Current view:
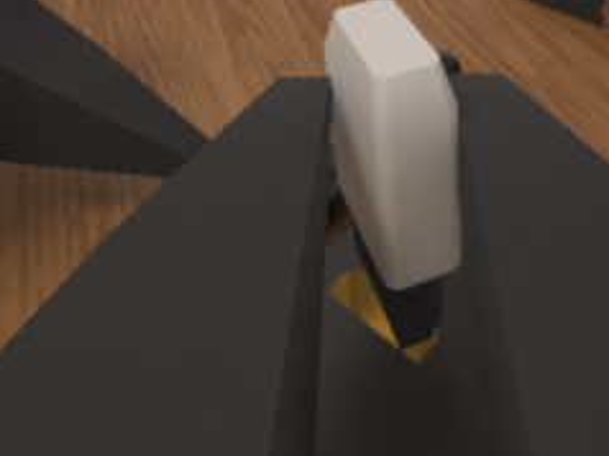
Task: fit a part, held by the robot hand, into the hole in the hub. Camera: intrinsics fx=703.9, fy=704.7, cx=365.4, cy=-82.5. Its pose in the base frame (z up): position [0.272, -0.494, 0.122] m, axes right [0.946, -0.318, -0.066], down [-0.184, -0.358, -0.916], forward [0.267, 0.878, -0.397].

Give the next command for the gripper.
Roll the part 28° counterclockwise, as seen from its tail end. Shift the part 2.4 mm left and 4.8 mm farther from the camera. Then slide it straight in.
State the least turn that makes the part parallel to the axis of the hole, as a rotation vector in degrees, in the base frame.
[0, 0, 0]
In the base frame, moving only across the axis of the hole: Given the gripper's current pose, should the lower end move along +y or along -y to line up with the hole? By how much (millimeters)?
5.3 mm +y
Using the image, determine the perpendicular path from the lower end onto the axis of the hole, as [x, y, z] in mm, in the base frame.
[-0.9, 5.3, 0.0]
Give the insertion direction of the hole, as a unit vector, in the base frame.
[0.00, 0.00, -1.00]
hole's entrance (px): (386, 307)
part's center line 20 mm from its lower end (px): (393, 186)
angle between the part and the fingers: 92°
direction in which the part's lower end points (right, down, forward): [0.07, 0.92, 0.40]
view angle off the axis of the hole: 38°
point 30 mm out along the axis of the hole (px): (375, 167)
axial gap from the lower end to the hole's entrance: 10.7 mm
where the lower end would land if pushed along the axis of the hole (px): (403, 333)
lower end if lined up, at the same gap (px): (383, 260)
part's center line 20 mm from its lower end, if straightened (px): (393, 186)
